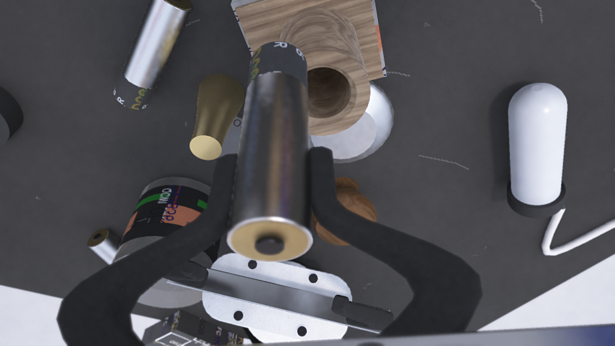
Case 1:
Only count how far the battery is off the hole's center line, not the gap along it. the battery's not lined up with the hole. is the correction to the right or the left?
to the right

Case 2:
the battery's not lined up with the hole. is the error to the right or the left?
to the left

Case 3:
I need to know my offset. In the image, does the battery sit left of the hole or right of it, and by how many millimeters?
Left of it, 15 mm

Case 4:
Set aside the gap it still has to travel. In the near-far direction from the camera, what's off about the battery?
It's too near the camera.

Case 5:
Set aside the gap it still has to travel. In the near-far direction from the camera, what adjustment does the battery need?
Move it farther from the camera.

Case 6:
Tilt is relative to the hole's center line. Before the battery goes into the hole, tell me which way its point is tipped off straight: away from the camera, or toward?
Toward

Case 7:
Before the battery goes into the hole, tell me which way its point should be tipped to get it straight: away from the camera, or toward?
Away

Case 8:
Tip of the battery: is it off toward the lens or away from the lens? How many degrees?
Toward the lens, 7°
